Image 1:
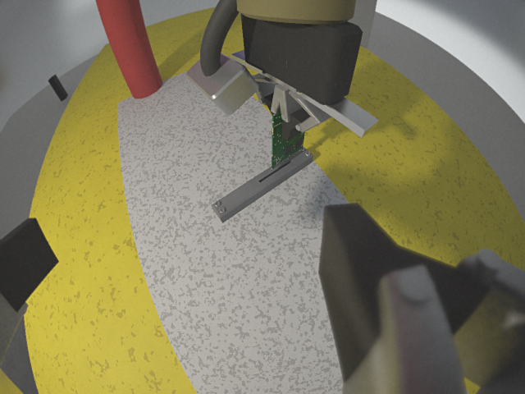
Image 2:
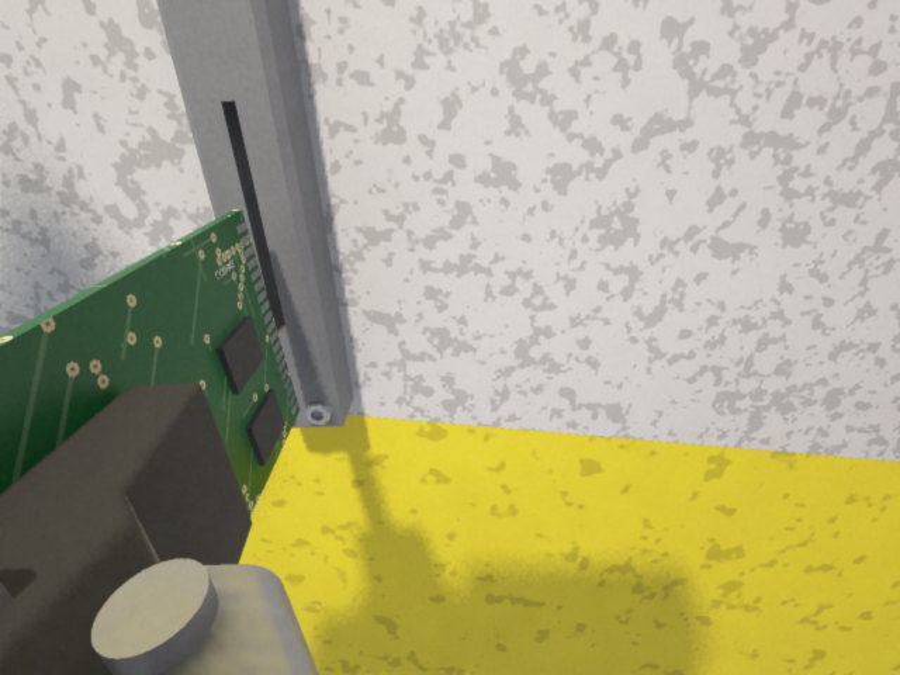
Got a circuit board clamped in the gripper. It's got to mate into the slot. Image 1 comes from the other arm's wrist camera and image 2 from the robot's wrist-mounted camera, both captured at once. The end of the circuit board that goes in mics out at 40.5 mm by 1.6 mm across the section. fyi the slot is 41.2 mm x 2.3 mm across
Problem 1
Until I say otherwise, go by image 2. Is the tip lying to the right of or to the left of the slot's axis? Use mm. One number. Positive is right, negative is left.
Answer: +1.8

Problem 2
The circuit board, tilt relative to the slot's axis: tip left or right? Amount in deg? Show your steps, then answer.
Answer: Tip at (270, 320)
20 mm back along its center line: (223, 381)
If it were straight, that would be at (219, 376)
The difference has a component of 3.6 px right
At about 6.86 px/mm, that's 3.6 / 6.86 = 0.5 mm
Its rear end leans asin(0.5 / 20) = 1° that way, so its tip points left
Final answer: 1 deg left

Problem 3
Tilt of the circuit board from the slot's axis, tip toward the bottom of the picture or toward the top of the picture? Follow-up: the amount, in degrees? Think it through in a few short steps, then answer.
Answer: Tip at (270, 320)
20 mm back along its center line: (223, 381)
If it were straight, that would be at (219, 376)
The difference has a component of 4.7 px toward the bottom of the picture
At about 6.13 px/mm, that's 4.7 / 6.13 = 0.8 mm
Its rear end leans asin(0.8 / 20) = 2° that way, so its tip points toward the top of the picture
Final answer: 2 deg up

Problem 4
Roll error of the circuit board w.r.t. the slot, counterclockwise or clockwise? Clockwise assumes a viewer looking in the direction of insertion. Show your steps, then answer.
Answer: Across its tip, its midline runs from (237, 210) to (296, 408)
Matched to the slot, that would run from (241, 210) to (293, 409)
So it's rolled about 2° counterclockwise
Final answer: Counterclockwise

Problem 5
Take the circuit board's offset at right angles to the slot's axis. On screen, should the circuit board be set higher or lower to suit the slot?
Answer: higher
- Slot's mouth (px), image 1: (276, 170)
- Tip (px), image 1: (287, 158)
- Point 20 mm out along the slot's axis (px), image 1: (276, 157)
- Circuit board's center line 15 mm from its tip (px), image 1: (288, 148)
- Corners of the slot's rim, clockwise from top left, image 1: (258, 180), (290, 160), (292, 161), (260, 182)
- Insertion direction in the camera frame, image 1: [0.04, 0.50, 0.86]
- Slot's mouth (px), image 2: (257, 229)
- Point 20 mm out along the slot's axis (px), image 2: (201, 261)
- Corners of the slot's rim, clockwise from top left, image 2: (220, 101), (234, 100), (287, 332), (275, 332)
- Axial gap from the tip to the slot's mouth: 5.8 mm
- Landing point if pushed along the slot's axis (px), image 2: (281, 308)
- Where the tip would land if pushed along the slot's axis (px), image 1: (287, 162)

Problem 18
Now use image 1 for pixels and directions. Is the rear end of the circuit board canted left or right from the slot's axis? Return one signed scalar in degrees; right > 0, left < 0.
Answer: +1

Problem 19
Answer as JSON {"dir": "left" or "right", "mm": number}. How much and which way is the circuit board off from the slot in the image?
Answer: {"dir": "right", "mm": 10.7}
